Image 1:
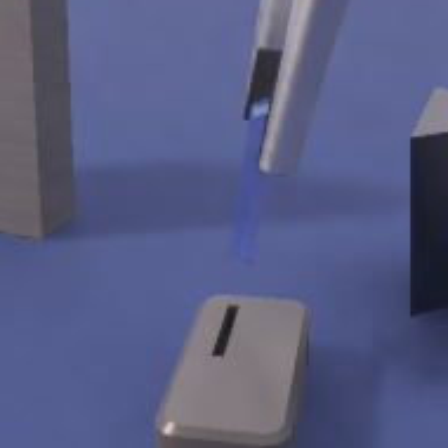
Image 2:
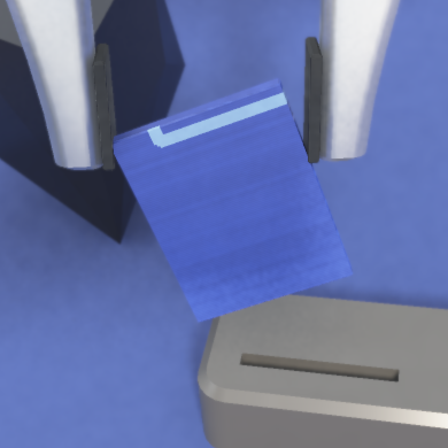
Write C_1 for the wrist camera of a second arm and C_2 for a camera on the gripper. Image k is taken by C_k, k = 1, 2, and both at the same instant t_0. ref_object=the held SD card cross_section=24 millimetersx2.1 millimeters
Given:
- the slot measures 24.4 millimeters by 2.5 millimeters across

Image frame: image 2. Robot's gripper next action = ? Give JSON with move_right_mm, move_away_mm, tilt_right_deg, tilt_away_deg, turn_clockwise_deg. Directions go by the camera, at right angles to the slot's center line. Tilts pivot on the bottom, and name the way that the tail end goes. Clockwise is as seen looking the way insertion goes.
{"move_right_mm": 6.5, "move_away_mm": -2.5, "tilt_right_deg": 18, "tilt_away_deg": -8, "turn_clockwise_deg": 13}
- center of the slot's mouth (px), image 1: (226, 329)
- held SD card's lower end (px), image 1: (239, 258)
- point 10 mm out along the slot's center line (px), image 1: (227, 284)
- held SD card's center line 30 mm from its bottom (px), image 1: (263, 111)
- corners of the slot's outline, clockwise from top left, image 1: (228, 304), (239, 305), (223, 356), (211, 355)
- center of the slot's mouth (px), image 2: (318, 367)
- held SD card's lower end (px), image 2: (274, 295)
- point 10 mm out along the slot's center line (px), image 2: (319, 322)
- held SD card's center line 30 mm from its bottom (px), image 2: (198, 123)
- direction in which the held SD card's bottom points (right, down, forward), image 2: [0.36, 0.79, 0.50]
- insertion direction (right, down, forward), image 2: [0.06, 0.75, 0.66]
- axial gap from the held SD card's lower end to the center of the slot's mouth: 13.2 mm
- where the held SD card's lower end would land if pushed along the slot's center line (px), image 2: (276, 355)
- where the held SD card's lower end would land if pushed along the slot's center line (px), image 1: (237, 316)
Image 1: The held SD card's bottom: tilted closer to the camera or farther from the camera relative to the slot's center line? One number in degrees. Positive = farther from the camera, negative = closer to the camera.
-19
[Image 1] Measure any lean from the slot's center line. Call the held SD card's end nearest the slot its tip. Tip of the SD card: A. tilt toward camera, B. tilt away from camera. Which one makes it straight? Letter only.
B
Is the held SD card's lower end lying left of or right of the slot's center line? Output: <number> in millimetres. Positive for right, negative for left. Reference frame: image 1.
2.3
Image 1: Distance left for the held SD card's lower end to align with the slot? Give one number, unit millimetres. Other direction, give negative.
2.3
